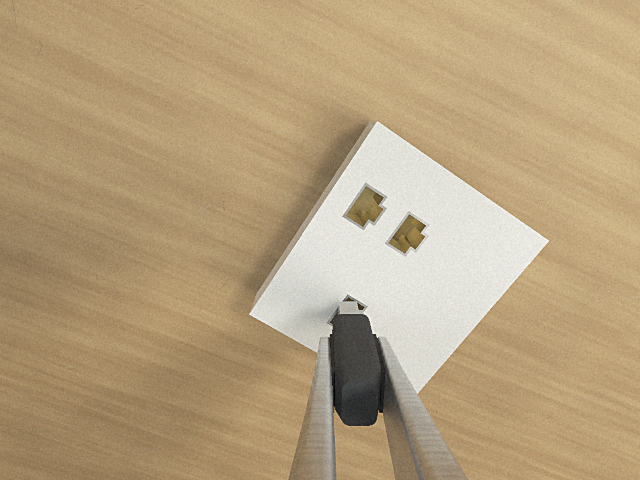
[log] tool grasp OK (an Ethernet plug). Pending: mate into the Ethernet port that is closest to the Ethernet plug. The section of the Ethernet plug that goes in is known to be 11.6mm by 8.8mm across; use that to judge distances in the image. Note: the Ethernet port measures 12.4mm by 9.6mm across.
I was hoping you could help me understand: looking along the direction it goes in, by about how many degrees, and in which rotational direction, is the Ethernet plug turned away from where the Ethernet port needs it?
33° counterclockwise
